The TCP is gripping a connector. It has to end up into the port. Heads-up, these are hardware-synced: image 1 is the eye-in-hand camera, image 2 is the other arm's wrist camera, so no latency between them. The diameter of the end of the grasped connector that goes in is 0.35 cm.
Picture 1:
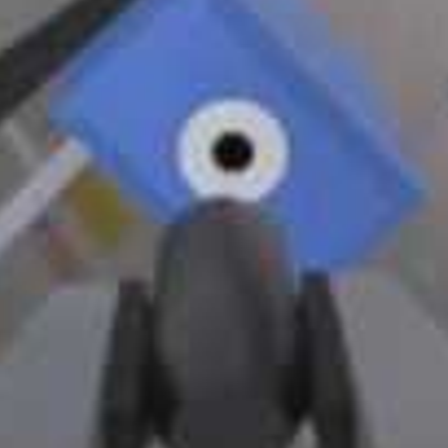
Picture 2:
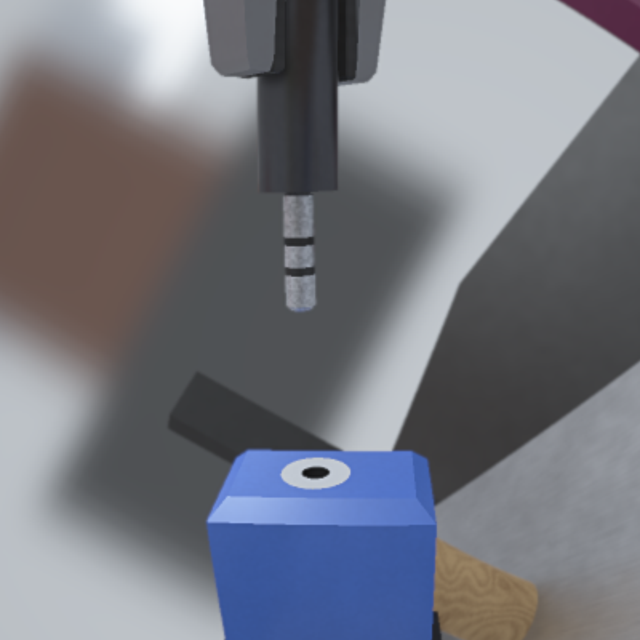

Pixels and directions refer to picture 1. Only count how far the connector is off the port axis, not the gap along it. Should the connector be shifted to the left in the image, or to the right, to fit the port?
It should be shifted to the right.
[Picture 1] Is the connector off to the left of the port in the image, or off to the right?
It's off to the left.
